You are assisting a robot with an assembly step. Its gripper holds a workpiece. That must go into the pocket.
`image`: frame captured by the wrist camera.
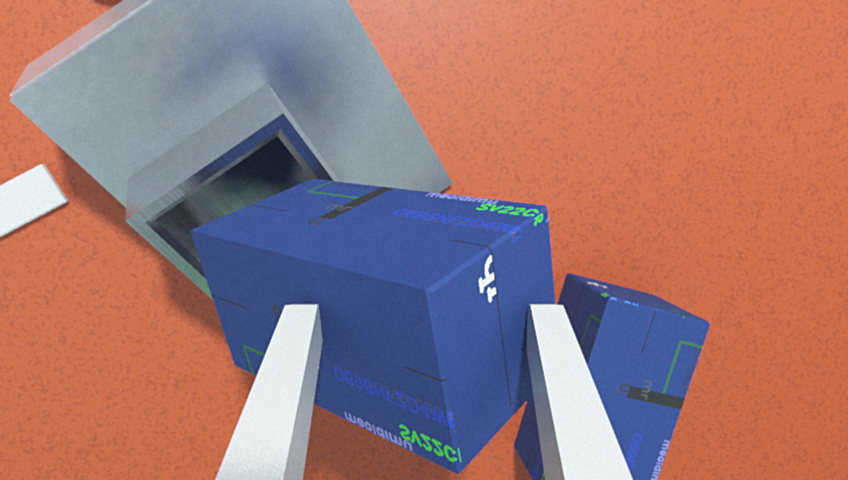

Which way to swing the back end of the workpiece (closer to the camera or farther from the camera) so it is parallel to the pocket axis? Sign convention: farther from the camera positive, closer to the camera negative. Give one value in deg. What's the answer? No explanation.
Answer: 12
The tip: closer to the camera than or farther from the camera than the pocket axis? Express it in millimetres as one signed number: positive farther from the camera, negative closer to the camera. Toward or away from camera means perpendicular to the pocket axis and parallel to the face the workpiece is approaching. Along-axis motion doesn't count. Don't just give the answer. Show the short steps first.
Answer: Tip at (273, 268), pocket at (262, 230)
Gap along the axis ≈ 15.4 mm
Pushed straight in, it lands at (265, 242)
Its miss has a component of 12.7 px farther from the camera
Scale that way ≈ 2.72 px/mm
Offset = 12.7 / 2.72 = 4.7 mm
Answer: 4.7
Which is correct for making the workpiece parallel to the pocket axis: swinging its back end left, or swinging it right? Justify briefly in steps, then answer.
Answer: Tip at (273, 268)
50 mm back along its center line: (395, 302)
If it were straight, that would be at (308, 383)
The difference has a component of 106.9 px right
At about 4.23 px/mm, that's 106.9 / 4.23 = 25.3 mm
Its back end leans asin(25.3 / 50) = 30° that way, so its tip points left
Answer: left
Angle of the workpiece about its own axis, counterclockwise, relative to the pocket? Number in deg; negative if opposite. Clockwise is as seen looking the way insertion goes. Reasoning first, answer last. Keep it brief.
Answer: Across its tip, its midline runs from (255, 204) to (289, 326)
Matched to the pocket, that would run from (230, 223) to (310, 307)
So it's rolled about 26° clockwise
Answer: -26
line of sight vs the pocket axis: 30 degrees
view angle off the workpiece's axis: 37 degrees
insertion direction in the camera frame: [-0.36, -0.50, 0.79]
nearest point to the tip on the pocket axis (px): (270, 255)
